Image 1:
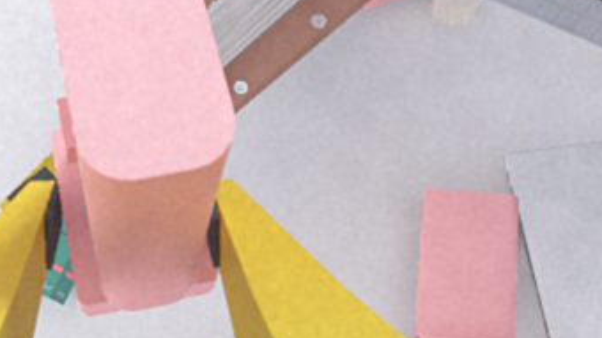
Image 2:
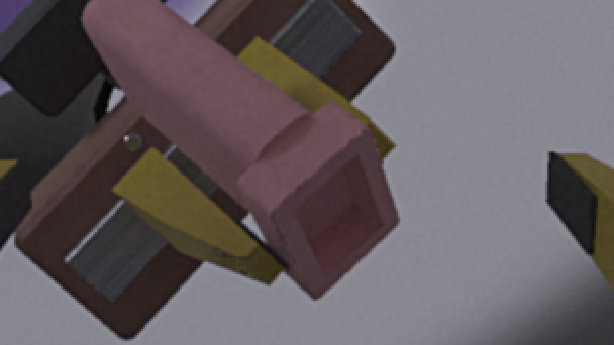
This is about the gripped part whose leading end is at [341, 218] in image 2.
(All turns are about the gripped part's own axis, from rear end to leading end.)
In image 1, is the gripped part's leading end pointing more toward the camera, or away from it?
away

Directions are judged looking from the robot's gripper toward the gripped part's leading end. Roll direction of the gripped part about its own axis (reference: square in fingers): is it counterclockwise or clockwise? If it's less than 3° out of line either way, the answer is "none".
counterclockwise

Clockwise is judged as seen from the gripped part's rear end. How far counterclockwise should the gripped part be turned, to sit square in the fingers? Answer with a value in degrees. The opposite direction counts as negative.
-10

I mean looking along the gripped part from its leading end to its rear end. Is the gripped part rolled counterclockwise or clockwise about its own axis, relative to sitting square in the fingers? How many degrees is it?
clockwise, 10°
